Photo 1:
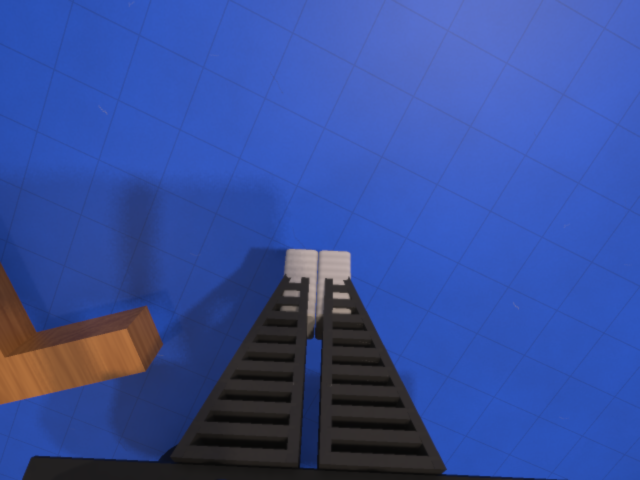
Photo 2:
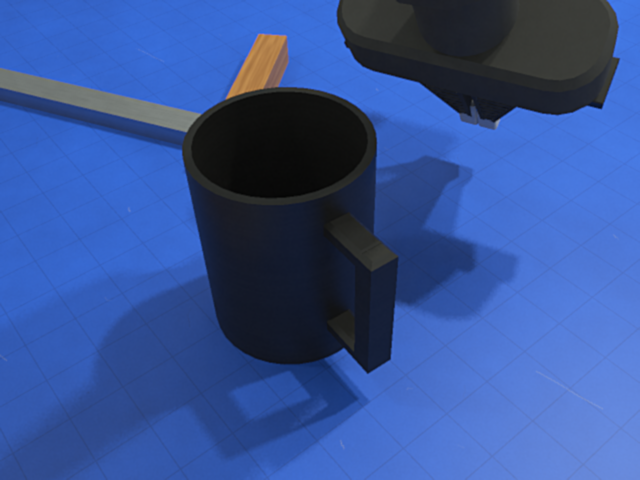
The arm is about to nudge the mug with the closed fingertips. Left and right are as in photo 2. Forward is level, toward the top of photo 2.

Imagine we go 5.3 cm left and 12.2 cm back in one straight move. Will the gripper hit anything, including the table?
Yes
